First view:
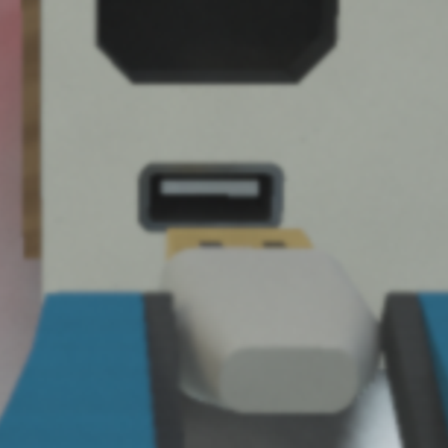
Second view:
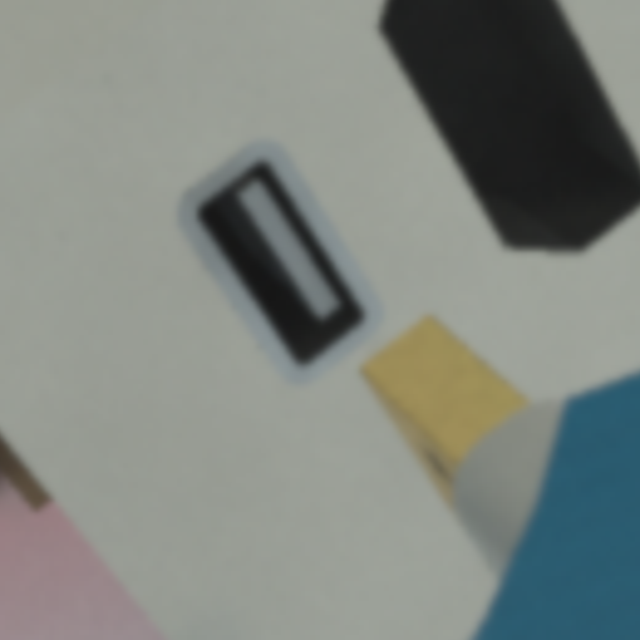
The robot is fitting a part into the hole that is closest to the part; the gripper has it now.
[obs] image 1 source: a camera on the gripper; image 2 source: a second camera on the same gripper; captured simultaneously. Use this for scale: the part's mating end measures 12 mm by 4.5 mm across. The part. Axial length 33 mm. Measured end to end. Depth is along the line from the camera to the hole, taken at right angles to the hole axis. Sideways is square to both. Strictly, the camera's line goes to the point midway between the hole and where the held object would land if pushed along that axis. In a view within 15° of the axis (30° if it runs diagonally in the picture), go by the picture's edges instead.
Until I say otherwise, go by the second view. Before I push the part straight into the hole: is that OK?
Yes. It's lined up and straight, so guide it straight in.
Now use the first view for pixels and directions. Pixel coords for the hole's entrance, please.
[210, 197]
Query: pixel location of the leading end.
[234, 253]
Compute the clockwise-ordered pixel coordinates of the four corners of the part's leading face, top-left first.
[166, 227], [303, 228], [301, 277], [164, 277]
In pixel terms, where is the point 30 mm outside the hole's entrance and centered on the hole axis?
[245, 279]
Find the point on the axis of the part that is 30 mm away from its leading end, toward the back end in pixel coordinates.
[282, 365]
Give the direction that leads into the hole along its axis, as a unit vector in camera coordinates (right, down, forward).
[0.00, -0.31, 0.95]
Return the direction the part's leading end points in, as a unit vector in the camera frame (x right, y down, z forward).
[0.01, -0.31, 0.95]
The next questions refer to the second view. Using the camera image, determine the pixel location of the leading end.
[445, 423]
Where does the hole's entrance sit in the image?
[282, 266]
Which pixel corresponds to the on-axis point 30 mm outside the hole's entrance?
[528, 498]
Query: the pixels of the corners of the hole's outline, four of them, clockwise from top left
[191, 210], [264, 154], [369, 318], [300, 371]
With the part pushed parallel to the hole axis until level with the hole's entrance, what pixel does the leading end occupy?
[281, 267]
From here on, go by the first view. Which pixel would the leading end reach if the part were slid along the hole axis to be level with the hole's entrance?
[210, 198]
